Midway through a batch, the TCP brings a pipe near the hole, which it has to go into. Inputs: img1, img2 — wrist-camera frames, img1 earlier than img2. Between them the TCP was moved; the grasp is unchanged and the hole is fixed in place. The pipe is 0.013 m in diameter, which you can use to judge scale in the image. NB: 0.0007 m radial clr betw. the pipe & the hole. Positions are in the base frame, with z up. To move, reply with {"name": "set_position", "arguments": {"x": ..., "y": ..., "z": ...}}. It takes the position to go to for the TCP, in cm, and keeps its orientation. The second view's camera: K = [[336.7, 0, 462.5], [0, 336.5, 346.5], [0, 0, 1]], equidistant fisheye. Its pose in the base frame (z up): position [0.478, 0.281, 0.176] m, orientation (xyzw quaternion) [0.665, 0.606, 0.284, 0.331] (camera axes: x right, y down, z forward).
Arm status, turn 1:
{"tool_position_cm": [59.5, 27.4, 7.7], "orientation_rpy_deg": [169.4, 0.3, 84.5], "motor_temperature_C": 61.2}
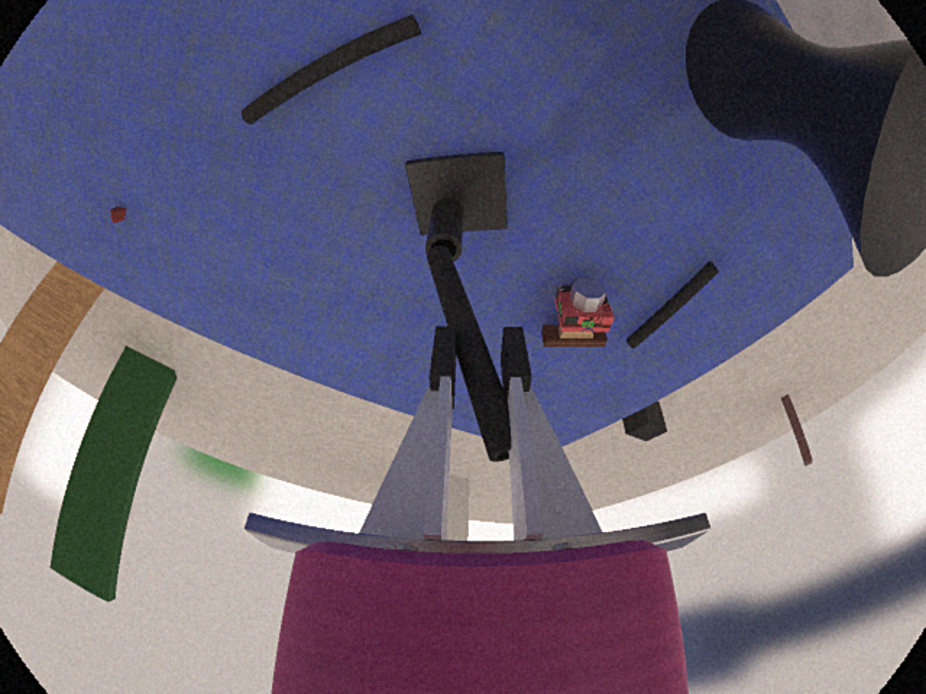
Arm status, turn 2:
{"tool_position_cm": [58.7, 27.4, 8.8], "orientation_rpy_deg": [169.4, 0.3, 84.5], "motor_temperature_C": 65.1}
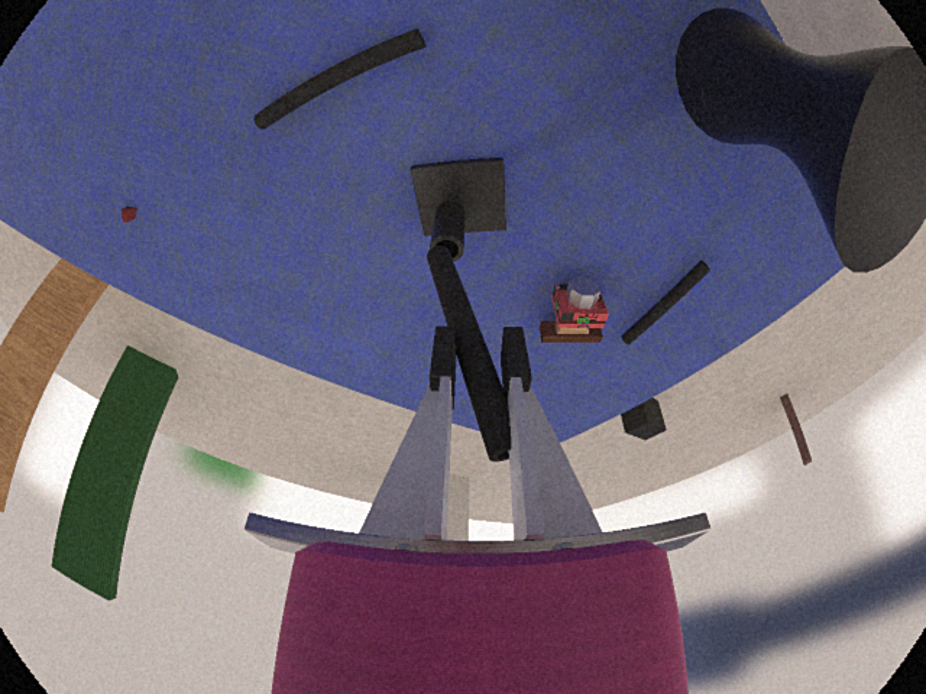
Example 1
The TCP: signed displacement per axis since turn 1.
[-0.8, 0.0, 1.1]
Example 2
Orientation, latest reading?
[169.4, 0.3, 84.5]
